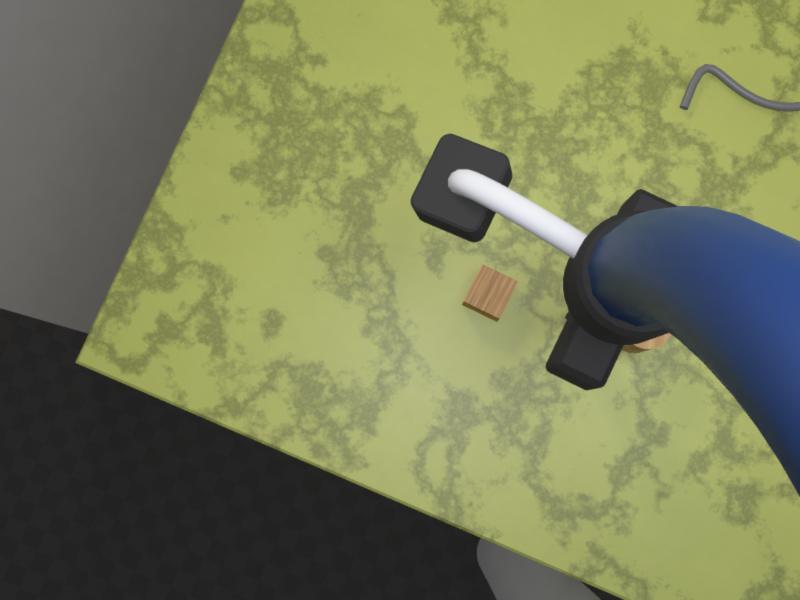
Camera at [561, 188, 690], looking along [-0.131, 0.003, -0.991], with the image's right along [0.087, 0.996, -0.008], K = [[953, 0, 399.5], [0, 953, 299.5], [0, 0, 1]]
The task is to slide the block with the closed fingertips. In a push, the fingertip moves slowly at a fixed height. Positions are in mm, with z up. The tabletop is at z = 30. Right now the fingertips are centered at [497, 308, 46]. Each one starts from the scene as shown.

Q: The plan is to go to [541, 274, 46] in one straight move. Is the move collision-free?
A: Yes

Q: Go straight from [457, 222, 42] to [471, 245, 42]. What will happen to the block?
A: It slides along with almost no turn.

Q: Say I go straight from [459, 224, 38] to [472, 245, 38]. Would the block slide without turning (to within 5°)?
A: Yes

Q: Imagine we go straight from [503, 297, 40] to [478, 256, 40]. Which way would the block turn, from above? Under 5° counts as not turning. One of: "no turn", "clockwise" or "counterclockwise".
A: no turn

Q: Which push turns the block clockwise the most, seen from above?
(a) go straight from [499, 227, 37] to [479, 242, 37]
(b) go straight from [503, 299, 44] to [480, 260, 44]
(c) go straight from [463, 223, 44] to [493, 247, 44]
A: (a)

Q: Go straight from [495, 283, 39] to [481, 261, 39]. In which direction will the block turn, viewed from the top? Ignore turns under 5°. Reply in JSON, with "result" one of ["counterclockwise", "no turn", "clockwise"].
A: {"result": "no turn"}

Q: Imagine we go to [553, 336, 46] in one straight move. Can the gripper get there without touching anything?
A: Yes.

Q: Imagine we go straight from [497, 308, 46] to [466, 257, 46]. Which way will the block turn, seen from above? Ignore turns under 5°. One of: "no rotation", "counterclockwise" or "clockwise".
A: counterclockwise

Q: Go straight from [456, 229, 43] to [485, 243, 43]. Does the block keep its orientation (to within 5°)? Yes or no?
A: No

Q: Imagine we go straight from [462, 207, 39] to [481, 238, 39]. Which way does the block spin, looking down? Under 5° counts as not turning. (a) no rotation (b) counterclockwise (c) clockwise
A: b

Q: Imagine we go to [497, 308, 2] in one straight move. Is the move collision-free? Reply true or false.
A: false

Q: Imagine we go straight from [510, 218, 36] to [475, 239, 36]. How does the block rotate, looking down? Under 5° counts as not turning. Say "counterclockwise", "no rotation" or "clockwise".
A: clockwise

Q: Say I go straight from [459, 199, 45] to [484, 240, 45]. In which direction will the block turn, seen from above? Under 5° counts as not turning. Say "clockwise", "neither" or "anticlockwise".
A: anticlockwise

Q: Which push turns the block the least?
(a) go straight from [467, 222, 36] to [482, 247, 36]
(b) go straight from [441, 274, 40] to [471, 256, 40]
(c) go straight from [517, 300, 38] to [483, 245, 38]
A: (b)
